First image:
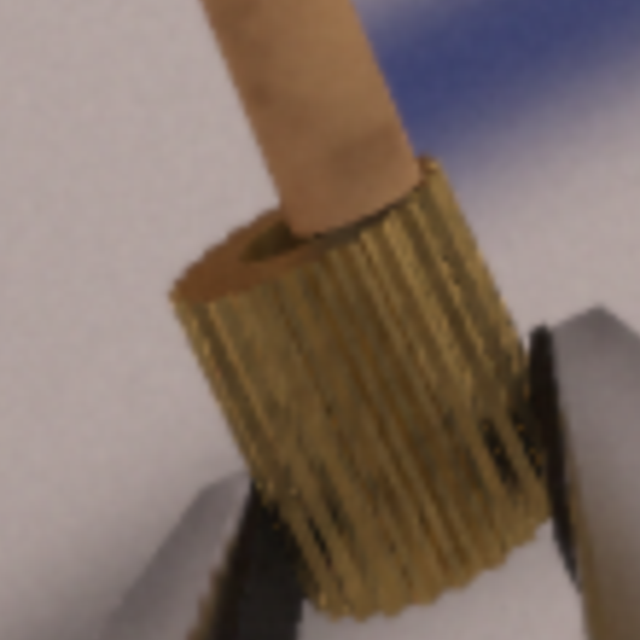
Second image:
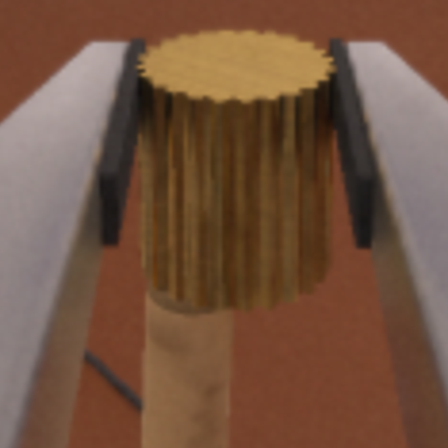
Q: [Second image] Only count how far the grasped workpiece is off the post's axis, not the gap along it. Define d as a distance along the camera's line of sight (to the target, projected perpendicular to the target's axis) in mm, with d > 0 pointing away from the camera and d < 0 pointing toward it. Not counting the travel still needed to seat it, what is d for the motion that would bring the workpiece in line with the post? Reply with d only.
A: -4

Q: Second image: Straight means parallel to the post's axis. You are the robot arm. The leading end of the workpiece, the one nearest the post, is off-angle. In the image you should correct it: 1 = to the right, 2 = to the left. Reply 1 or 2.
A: 2

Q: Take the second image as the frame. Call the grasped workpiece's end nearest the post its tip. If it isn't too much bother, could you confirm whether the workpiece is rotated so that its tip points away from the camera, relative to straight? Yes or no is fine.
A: No

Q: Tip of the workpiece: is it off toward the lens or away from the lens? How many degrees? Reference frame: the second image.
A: Toward the lens, 2°

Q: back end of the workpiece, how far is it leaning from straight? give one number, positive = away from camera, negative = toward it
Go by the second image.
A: +2°

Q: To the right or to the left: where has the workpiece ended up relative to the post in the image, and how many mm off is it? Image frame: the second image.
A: To the right, 4 mm

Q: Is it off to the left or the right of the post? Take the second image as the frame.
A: right
